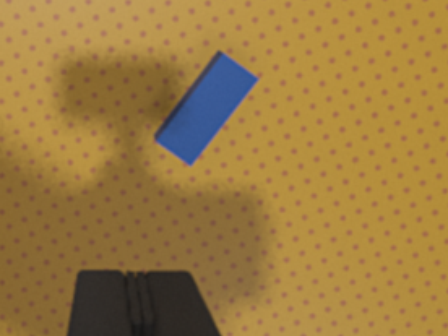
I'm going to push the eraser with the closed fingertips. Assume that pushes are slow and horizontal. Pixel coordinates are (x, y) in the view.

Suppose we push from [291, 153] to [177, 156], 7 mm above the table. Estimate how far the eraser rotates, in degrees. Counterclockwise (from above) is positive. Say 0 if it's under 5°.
-30
